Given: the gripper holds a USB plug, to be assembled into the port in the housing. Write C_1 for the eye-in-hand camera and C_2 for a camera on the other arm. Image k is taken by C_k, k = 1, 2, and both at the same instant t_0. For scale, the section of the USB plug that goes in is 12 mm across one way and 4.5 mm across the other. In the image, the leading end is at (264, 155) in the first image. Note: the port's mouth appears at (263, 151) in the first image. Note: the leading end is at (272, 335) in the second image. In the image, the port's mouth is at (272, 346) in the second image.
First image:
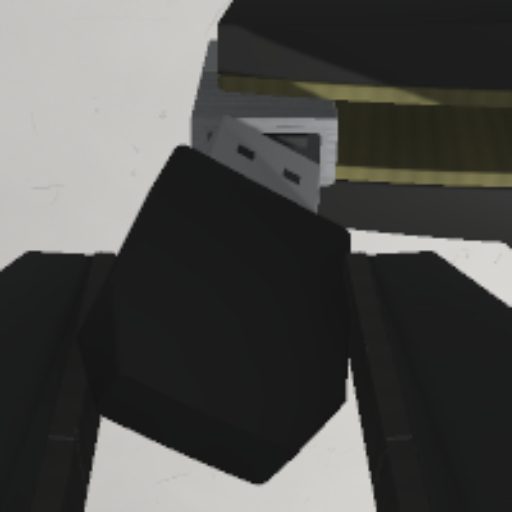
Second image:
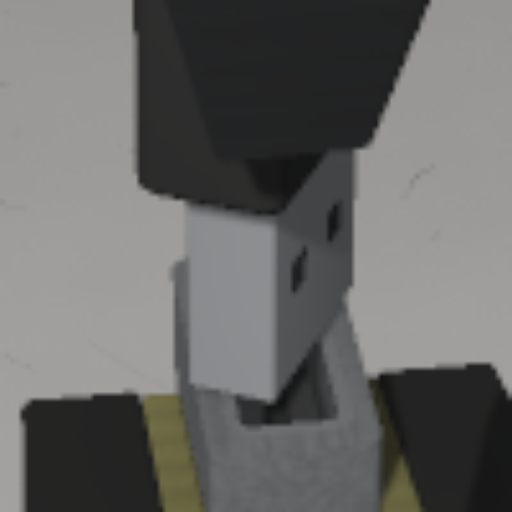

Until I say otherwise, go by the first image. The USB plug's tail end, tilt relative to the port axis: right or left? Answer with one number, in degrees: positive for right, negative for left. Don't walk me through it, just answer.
-5
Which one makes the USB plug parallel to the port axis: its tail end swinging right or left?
right
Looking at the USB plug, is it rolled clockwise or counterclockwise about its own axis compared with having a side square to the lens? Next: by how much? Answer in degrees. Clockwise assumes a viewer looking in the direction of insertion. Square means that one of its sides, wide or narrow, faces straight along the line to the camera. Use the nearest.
18 degrees clockwise
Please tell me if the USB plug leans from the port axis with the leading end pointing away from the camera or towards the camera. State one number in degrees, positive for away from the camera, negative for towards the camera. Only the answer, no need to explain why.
1
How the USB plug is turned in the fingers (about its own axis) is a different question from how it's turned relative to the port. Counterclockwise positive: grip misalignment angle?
-28°
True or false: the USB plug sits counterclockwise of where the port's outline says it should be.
False.
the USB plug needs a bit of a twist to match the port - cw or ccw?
ccw
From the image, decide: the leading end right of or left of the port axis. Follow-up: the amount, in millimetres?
0.1 mm right
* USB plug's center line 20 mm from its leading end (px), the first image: (238, 261)
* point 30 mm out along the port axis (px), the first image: (257, 340)
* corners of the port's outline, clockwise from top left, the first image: (207, 131), (321, 133), (319, 171), (207, 169)
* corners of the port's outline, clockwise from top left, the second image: (209, 278), (302, 270), (340, 420), (240, 428)
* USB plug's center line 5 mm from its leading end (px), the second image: (273, 249)
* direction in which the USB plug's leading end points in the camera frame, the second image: [0.04, 0.89, 0.46]
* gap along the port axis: 0.7 mm
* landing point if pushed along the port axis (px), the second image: (272, 347)
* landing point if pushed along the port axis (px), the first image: (264, 151)
